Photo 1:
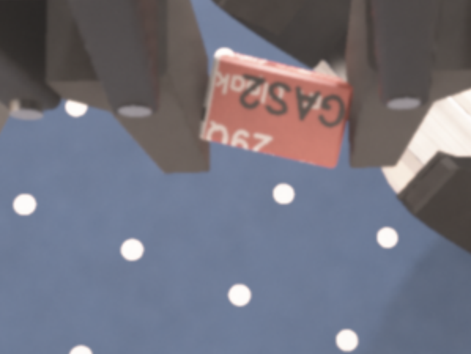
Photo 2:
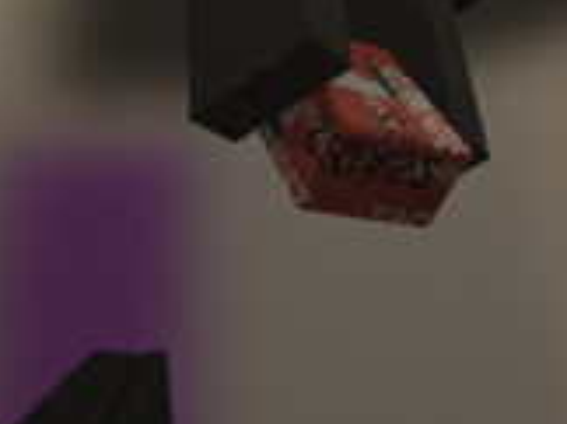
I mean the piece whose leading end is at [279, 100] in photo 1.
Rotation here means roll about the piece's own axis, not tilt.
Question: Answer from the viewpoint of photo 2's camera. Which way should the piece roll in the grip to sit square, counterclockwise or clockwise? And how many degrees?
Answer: Clockwise, 15°

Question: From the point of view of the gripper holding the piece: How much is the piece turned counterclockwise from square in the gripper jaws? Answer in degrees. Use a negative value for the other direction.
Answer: -15
